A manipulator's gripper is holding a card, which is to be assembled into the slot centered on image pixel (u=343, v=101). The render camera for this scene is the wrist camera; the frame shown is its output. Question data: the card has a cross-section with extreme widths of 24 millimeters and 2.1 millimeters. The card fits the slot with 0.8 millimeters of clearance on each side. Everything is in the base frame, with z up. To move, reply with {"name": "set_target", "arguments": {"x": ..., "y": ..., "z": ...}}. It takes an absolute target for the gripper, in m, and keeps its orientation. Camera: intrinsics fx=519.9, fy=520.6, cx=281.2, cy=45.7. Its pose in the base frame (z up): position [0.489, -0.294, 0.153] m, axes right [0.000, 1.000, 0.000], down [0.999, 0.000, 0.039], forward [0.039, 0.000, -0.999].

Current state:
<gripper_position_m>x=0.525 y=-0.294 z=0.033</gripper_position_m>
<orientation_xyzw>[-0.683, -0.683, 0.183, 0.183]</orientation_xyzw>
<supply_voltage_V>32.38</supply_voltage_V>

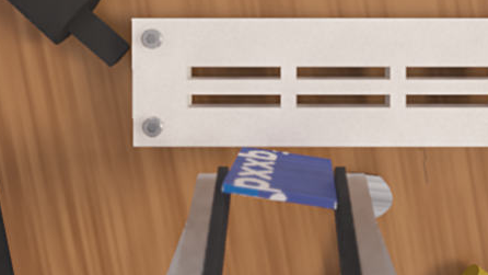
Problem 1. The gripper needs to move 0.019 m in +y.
{"name": "set_target", "arguments": {"x": 0.525, "y": -0.275, "z": 0.033}}
